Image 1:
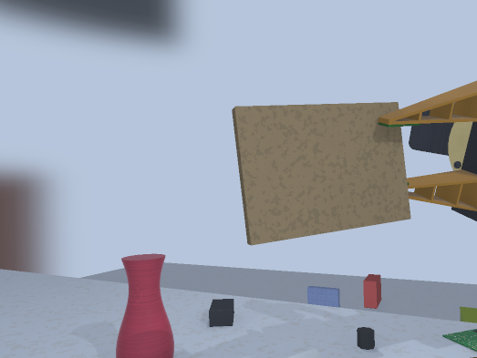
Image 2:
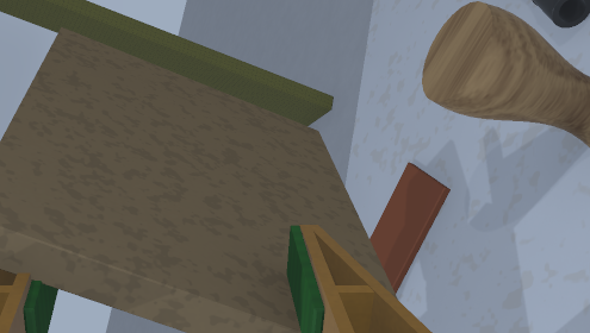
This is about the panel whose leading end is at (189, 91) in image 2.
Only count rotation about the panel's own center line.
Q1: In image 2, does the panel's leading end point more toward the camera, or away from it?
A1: away
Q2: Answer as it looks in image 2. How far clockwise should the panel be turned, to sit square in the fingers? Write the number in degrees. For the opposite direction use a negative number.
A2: -22.6
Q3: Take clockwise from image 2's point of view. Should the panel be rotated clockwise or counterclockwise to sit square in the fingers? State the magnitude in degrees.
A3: counterclockwise, 22.6°
